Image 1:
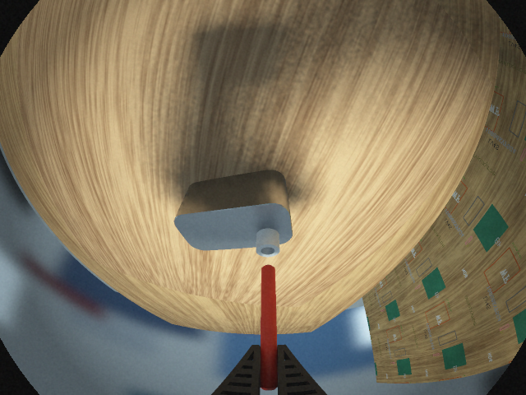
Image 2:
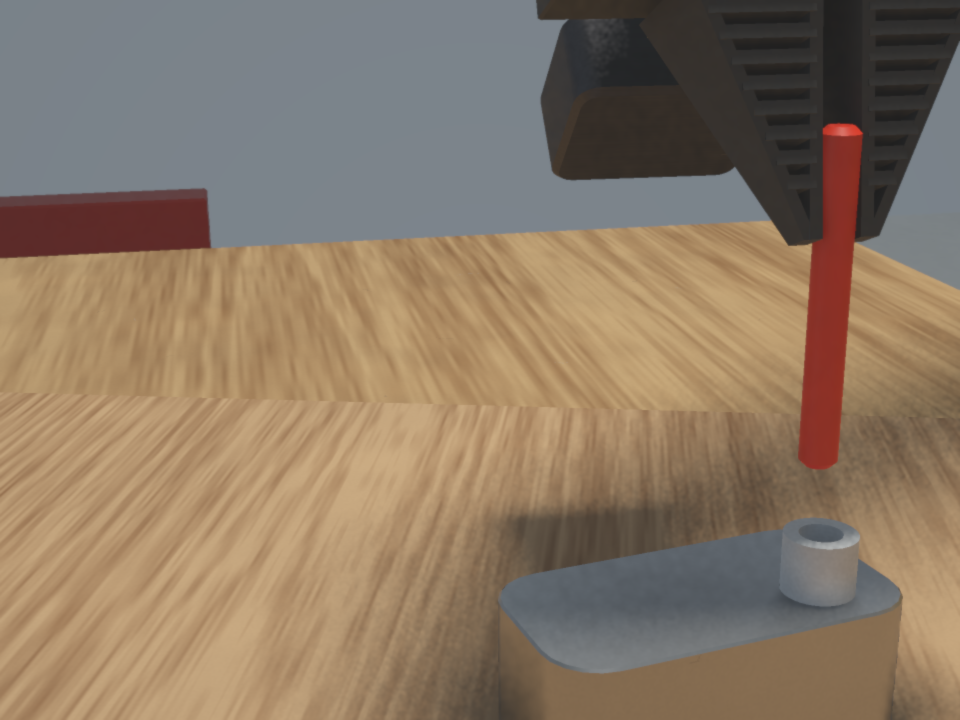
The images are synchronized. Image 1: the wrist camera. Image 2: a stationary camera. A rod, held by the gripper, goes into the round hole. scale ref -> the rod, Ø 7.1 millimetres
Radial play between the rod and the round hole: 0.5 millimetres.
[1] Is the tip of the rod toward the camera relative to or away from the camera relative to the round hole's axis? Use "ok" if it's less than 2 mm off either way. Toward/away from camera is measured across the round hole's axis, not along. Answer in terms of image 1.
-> toward

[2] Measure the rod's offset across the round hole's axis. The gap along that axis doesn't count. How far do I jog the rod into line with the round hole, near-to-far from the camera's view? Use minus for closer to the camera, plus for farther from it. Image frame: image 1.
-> +3 mm
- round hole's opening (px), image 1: [267, 251]
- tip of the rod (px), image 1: [268, 266]
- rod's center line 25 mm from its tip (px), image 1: [268, 313]
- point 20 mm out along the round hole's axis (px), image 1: [268, 283]
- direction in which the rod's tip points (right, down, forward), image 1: [0.01, -0.66, 0.75]
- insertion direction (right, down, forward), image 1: [0.01, -0.66, 0.75]
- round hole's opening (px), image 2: [821, 533]
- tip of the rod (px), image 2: [817, 464]
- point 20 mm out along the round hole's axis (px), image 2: [828, 429]
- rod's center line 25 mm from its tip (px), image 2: [826, 332]
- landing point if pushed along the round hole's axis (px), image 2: [813, 525]
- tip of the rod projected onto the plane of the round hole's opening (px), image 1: [267, 247]
